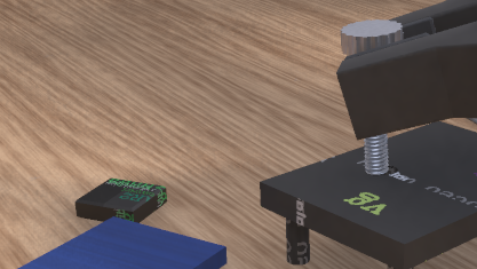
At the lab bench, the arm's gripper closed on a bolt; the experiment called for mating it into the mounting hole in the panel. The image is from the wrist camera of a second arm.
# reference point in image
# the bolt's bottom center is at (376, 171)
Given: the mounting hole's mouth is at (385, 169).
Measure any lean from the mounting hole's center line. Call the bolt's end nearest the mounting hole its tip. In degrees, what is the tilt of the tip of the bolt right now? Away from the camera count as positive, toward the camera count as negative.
+2°
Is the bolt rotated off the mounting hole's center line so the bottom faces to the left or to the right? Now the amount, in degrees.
4 deg right
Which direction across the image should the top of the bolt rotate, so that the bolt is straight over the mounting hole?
Right
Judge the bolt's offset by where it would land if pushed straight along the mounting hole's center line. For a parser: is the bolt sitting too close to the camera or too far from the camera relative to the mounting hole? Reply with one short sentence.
It is too close to the camera.
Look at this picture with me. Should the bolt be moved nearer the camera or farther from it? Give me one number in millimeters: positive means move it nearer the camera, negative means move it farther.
-1.8 mm
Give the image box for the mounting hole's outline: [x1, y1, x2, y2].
[372, 164, 397, 174]
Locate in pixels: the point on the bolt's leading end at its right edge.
(388, 170)
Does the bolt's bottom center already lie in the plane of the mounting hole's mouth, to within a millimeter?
Yes
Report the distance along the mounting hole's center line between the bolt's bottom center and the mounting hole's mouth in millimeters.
0.3 mm
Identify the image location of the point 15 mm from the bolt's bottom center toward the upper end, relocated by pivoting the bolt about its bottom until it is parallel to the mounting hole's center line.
(379, 101)
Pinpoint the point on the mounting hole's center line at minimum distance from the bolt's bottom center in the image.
(385, 168)
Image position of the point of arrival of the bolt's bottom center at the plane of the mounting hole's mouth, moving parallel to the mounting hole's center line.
(376, 172)
